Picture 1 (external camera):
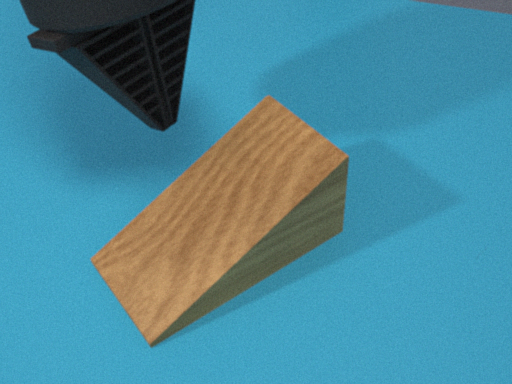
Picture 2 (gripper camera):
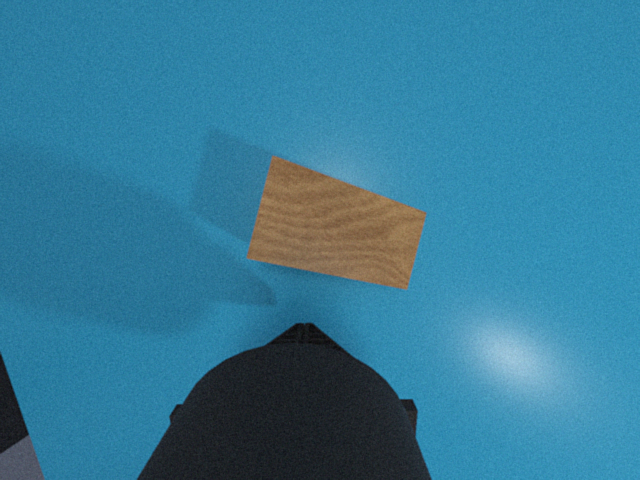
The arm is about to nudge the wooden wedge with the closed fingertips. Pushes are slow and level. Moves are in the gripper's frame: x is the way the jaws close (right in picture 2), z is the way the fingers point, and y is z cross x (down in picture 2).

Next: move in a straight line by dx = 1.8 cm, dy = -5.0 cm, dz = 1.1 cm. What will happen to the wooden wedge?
It slides, and turns counterclockwise by about 15° (seen from above).

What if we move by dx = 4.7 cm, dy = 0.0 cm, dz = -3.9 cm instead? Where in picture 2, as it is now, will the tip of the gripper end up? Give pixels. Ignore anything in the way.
(400, 375)

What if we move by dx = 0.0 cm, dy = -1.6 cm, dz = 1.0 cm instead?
(304, 299)

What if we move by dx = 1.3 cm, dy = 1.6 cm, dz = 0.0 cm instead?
(325, 352)
